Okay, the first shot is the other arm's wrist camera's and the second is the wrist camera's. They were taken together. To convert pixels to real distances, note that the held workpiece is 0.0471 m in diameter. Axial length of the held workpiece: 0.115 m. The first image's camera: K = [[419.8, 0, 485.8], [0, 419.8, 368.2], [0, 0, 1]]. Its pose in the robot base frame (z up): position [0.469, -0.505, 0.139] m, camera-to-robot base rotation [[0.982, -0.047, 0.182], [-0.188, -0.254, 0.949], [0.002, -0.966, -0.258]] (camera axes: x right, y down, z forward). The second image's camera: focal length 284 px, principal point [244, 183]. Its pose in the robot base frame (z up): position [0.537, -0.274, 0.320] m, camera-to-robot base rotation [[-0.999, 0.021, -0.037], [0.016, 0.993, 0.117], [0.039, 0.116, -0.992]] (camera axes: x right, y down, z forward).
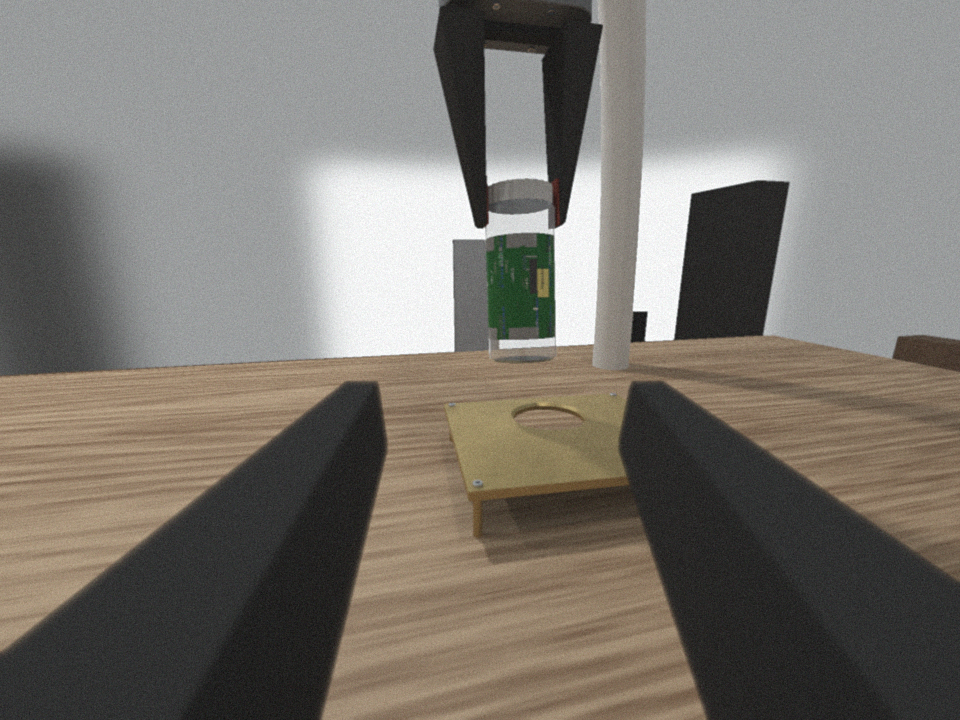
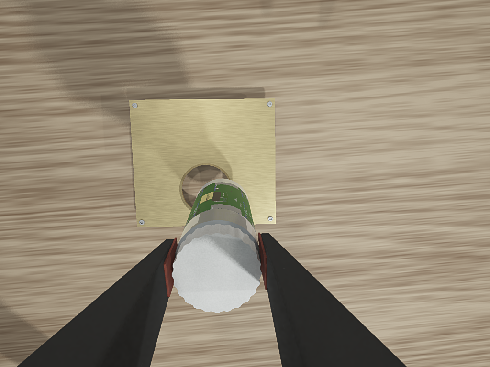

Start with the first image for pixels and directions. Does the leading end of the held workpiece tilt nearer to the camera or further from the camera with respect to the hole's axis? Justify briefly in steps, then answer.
If it were straight, the held workpiece would be seen about 76° from end-on
It's seen about 83° from end-on
Its tail end leans 83 - 76 = 7° further from the camera, so its leading end points nearer to the camera
So: nearer
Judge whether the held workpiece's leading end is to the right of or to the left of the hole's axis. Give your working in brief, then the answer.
Leading end at [522, 359], hole at [548, 415]
Gap along the axis ≈ 40.5 mm
Pushed straight in, it lands at [521, 413]
Its miss has a component of 27.2 px to the left
Scale that way ≈ 1.39 px/mm
Offset = 27.2 / 1.39 = 19.6 mm
So: left
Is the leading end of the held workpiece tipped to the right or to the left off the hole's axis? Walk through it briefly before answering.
Leading end at [522, 359]
50 mm back along its center line: [520, 287]
If it were straight, that would be at [524, 287]
The difference has a component of 3.9 px to the left
At about 1.47 px/mm, that's 3.9 / 1.47 = 2.7 mm
Its tail end leans asin(2.7 / 50) = 3° that way, so its leading end points to the right
So: right
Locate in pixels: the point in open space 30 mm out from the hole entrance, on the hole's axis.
[550, 375]
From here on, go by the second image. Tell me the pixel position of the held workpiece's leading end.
[222, 203]
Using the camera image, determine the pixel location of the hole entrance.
[205, 189]
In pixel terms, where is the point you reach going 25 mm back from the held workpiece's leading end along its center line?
[221, 213]
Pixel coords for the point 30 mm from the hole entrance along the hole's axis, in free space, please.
[202, 194]
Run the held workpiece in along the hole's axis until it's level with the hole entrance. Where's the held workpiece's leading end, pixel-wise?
[223, 196]
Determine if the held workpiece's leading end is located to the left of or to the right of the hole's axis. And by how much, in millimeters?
18.3 mm right
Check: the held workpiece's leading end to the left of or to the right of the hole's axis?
right
